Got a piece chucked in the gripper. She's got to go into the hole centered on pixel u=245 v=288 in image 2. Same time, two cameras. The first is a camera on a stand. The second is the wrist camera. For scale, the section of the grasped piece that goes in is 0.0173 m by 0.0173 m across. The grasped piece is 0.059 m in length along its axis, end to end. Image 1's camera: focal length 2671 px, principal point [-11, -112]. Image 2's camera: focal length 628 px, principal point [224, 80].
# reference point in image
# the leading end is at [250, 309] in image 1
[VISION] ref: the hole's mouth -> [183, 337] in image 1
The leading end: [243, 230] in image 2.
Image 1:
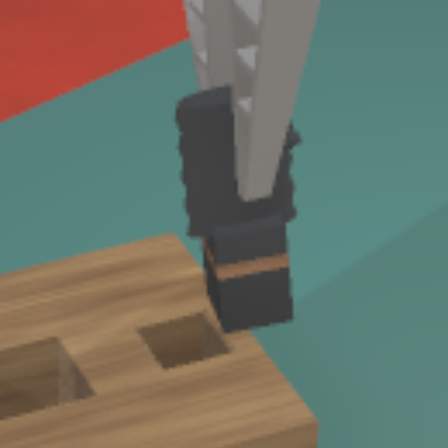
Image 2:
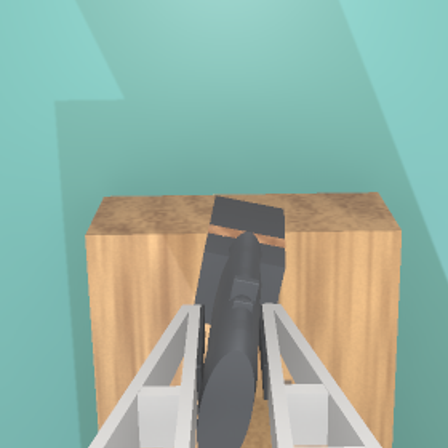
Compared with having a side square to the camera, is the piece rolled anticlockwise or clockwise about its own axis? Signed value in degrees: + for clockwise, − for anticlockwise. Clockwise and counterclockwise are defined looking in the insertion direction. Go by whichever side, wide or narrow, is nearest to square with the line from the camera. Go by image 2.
5
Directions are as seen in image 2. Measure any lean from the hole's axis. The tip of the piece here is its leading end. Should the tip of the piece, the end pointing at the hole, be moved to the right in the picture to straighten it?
No
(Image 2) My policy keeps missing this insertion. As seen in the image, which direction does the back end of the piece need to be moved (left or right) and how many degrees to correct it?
Right, 5 degrees
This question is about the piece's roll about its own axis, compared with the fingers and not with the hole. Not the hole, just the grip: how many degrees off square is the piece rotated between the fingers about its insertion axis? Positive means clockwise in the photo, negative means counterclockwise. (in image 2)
11°
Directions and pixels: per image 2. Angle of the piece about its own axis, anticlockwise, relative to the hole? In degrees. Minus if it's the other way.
-11
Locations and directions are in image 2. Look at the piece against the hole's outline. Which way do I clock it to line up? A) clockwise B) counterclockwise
B
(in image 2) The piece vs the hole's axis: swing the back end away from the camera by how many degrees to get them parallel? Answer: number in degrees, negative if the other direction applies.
-4
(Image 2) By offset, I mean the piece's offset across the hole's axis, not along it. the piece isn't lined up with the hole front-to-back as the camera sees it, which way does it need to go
back, away from the camera
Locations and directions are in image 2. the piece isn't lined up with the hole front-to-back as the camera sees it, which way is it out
forward, toward the camera
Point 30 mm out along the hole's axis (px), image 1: [183, 233]
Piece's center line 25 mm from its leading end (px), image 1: [241, 219]
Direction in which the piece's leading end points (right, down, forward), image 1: [0.12, 0.91, 0.41]
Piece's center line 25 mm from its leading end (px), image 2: [237, 289]
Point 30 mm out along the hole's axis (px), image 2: [250, 362]
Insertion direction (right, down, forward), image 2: [0.00, -0.21, 0.98]
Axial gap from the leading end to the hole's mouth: 0.003 m
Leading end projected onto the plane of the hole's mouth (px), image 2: [243, 225]
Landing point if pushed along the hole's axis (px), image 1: [249, 319]
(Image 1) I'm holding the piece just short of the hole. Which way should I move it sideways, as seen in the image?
Left.
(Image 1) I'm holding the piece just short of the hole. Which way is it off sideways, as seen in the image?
Right.
